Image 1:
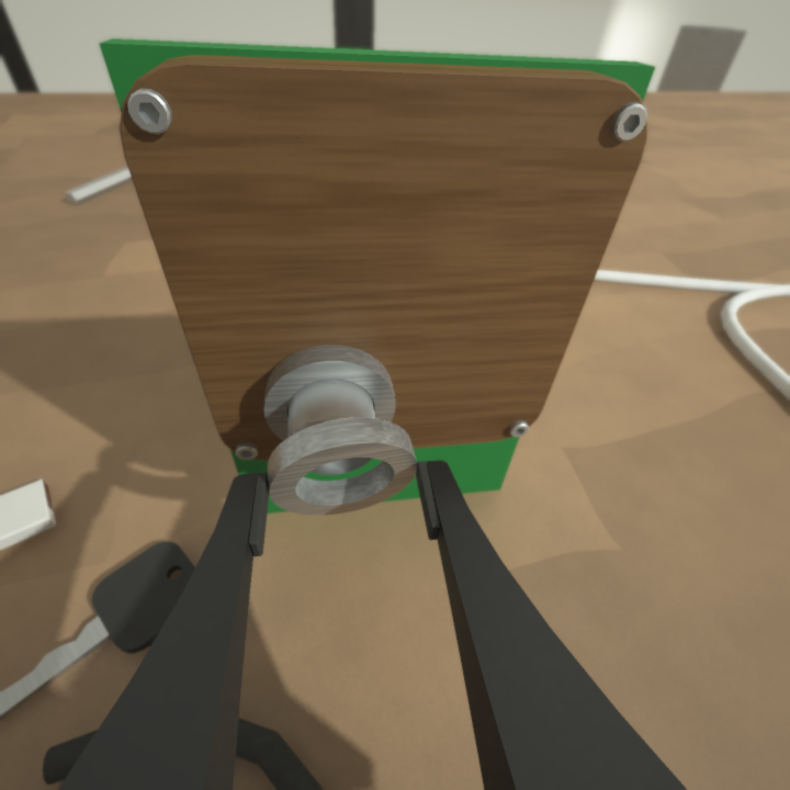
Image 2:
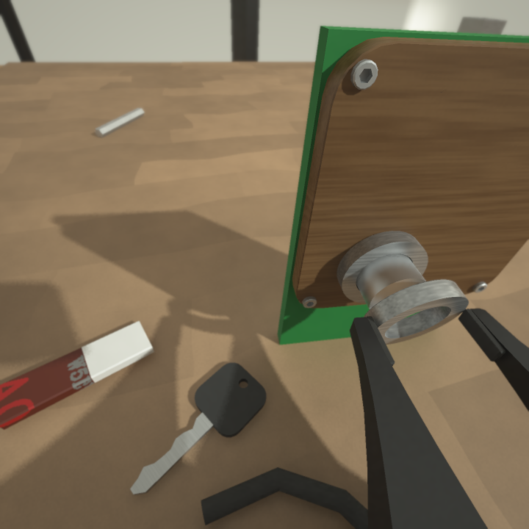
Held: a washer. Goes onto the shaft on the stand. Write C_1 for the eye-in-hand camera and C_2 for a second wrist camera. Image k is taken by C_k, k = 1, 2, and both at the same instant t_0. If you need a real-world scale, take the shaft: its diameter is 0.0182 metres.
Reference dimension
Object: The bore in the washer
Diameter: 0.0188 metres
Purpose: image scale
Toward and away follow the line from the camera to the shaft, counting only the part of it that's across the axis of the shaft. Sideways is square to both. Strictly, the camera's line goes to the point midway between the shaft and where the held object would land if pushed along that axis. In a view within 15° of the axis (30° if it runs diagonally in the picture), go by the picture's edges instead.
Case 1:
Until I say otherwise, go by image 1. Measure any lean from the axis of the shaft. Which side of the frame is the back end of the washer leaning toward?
Right
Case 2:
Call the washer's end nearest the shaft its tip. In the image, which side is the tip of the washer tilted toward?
Left
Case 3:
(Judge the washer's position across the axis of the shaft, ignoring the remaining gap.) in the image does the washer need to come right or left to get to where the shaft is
left
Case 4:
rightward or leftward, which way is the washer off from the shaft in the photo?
rightward
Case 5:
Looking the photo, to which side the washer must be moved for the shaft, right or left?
Left
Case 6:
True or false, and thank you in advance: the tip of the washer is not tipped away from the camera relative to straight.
True
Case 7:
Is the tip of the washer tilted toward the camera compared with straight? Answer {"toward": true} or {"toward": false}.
{"toward": true}
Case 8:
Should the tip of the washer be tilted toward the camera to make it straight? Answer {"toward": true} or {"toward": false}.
{"toward": false}
